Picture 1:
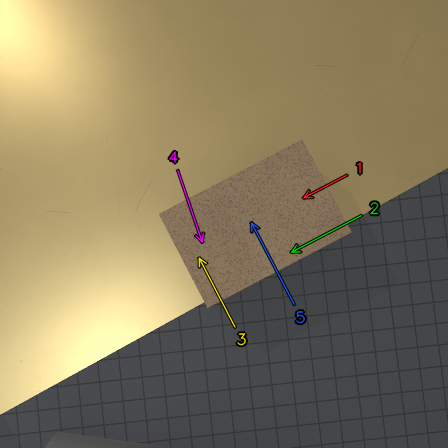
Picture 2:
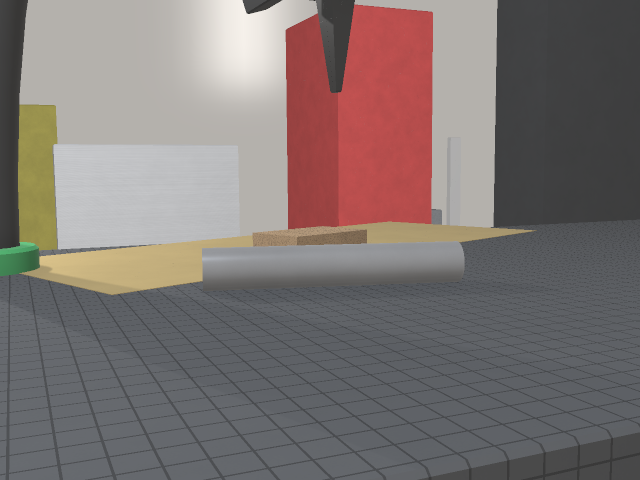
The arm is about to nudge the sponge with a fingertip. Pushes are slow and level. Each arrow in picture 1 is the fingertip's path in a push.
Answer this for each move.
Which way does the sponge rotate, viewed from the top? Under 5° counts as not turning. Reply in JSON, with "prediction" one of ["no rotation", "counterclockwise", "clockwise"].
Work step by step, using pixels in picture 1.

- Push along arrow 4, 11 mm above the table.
Center of mass: [252, 223]
Path: [177, 170] to [202, 241]
Looking along the push, its line passes 33 mm right of the center of mass.
Pushing on the right turns it counterclockwise.
Answer: {"prediction": "counterclockwise"}
